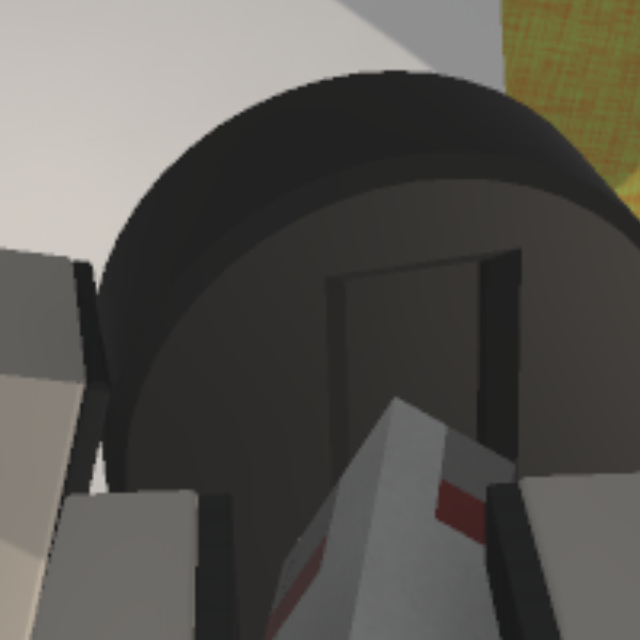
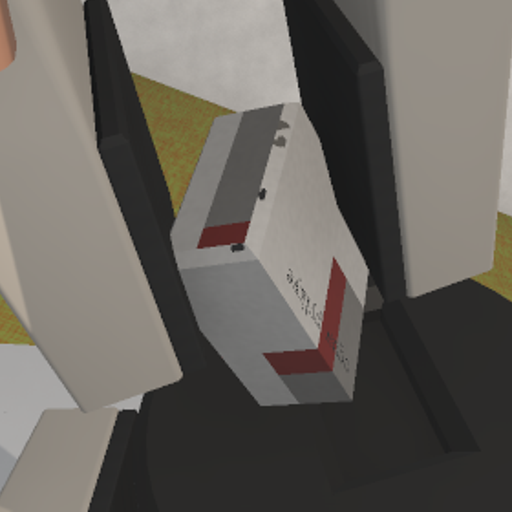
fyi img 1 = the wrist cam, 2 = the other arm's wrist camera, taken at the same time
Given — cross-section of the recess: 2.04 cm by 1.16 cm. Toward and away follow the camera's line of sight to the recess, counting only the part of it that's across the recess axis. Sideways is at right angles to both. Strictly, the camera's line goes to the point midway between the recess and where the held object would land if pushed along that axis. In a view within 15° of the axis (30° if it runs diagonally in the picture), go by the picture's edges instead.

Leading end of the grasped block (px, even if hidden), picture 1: (396, 504)
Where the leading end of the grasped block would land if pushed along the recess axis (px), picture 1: (360, 413)
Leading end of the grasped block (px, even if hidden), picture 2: (323, 323)
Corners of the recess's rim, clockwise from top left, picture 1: (351, 295), (496, 273), (493, 488), (356, 512)
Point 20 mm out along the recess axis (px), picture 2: (376, 231)
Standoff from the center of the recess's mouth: 10 mm
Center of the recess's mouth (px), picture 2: (365, 372)
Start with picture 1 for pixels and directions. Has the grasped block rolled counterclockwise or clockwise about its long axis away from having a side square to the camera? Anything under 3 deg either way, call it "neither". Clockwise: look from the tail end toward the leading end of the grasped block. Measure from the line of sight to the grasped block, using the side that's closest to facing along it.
Clockwise
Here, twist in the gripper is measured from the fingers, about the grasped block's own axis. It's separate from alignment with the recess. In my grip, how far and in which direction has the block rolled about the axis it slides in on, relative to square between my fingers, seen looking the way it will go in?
28° clockwise
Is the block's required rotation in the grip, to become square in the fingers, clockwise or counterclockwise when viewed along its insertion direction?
Counterclockwise
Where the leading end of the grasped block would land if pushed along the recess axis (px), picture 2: (321, 389)
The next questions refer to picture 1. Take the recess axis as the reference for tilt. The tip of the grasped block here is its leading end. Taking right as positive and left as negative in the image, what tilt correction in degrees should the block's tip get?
-23°
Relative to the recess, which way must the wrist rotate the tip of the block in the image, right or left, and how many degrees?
Left, 23 degrees
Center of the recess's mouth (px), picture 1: (425, 395)
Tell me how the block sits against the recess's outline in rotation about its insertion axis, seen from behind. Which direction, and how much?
Clockwise, 28 degrees
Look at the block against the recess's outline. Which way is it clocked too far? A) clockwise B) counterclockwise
A
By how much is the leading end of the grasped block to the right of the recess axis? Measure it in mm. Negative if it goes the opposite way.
-5
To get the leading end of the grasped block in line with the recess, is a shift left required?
No
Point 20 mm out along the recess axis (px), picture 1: (521, 597)
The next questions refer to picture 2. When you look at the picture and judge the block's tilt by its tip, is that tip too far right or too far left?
The tip is too far right.
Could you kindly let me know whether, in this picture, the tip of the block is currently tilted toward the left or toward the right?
The tip is tilted toward the right.
